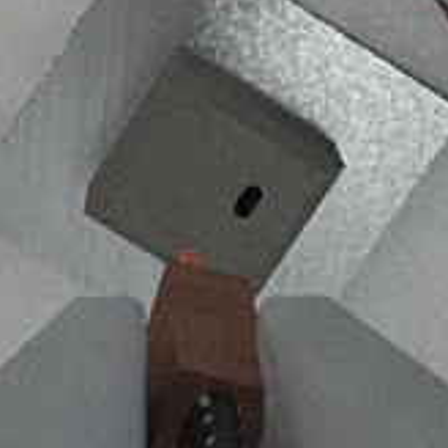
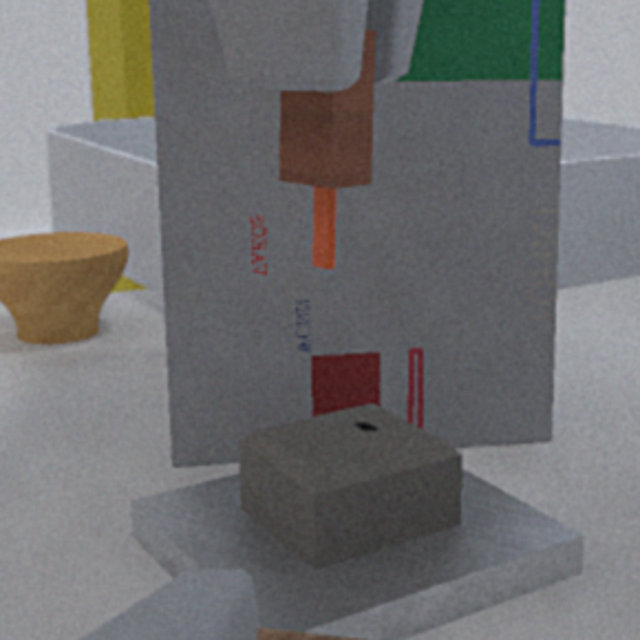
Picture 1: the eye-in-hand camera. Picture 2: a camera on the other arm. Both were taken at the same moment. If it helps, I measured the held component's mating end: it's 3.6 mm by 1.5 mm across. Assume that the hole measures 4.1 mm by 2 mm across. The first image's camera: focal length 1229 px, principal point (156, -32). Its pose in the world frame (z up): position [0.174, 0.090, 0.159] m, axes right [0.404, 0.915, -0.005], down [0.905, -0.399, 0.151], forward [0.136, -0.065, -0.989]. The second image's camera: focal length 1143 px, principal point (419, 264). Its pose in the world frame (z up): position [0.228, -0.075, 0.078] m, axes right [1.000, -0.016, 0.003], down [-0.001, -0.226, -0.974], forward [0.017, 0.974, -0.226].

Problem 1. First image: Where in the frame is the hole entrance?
(247, 201)
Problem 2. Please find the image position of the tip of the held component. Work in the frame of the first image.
(186, 264)
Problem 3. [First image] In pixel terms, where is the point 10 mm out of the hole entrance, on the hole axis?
(254, 232)
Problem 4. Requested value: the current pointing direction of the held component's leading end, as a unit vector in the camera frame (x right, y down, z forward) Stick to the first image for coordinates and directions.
[-0.03, -0.17, 0.98]
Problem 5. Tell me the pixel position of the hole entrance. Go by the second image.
(365, 426)
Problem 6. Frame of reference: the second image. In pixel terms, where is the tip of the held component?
(323, 267)
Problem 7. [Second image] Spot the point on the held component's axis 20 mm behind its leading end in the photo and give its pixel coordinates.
(326, 116)
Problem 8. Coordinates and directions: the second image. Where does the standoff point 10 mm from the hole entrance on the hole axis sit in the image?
(365, 360)
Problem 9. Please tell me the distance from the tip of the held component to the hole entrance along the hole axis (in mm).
25 mm
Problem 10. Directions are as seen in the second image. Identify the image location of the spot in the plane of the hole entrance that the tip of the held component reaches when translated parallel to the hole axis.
(326, 443)
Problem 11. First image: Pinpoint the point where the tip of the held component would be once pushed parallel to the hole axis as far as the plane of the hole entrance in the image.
(182, 182)
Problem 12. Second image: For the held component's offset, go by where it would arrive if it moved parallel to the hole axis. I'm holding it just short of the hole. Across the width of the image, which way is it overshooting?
To the left.
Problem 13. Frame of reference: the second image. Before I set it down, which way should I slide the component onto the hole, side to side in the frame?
Right
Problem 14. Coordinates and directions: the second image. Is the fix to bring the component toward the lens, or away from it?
Away from the lens, 6 mm.
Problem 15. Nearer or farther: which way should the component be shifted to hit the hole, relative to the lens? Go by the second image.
Farther
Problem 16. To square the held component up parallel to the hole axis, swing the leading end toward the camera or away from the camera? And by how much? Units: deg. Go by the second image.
away, 1.2°
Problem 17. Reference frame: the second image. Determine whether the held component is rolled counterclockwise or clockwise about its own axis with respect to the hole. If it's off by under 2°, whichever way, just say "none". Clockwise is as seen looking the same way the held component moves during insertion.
counterclockwise
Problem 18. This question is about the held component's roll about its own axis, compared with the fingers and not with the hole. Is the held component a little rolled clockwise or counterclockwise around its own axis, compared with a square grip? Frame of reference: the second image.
clockwise
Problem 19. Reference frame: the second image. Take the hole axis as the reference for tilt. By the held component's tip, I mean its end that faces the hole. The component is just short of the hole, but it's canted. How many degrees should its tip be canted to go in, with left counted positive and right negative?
-2.0°
